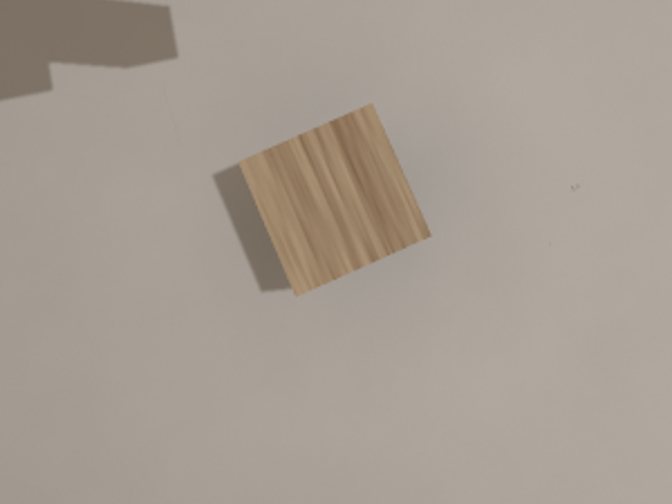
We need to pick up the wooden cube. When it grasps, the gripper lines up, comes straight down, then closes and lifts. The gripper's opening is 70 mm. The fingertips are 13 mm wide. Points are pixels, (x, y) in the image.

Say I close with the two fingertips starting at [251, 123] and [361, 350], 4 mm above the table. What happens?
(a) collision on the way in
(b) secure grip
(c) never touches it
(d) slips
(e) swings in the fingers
b
